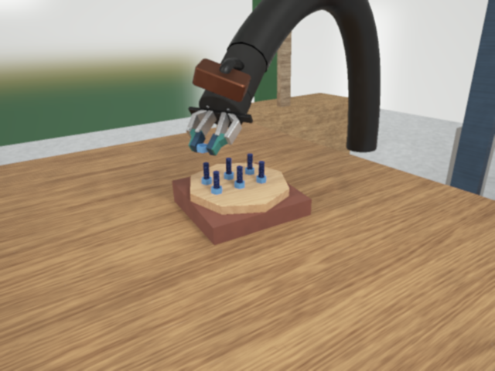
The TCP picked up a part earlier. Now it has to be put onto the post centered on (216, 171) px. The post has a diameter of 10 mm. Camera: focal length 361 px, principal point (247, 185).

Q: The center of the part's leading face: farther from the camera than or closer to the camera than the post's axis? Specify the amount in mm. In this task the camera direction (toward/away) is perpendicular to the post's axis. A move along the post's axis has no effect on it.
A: Hard to tell from this view: somewhere between 18.0 mm closer and 2.0 mm closer. A closer look or another angle would help.
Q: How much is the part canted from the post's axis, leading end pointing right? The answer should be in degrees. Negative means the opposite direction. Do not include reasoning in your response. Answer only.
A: -0.4
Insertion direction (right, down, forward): [-0.01, 0.89, 0.45]
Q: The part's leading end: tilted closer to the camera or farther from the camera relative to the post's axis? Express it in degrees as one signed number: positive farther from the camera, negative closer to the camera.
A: -0.8
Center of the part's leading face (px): (203, 151)
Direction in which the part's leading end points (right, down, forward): [-0.01, 0.90, 0.43]
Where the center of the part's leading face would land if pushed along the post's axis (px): (204, 173)
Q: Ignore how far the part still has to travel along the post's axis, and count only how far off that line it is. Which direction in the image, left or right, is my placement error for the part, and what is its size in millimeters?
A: Left, 17.6 mm
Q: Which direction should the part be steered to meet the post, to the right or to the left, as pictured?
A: It should be steered to the right.
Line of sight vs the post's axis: 65.7°
